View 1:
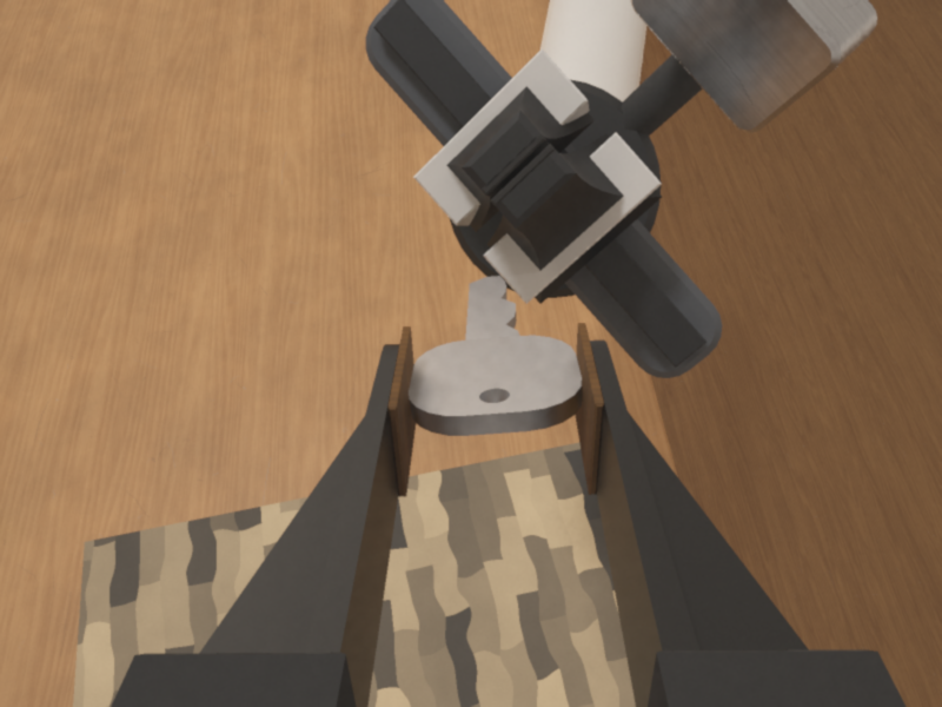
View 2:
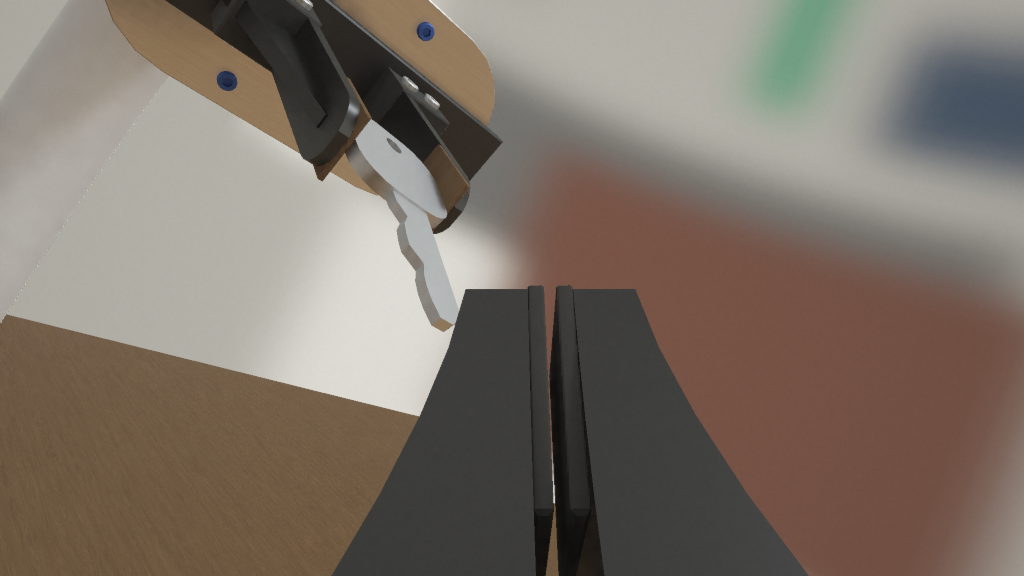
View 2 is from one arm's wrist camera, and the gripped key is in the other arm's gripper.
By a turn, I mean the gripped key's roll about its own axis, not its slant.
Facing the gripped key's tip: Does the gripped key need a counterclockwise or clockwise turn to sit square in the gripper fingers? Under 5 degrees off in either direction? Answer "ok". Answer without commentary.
ok
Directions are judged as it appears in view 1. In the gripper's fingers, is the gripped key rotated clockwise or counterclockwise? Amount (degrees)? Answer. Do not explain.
counterclockwise, 3.8 degrees
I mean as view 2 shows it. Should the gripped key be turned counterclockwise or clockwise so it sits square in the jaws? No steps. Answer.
counterclockwise
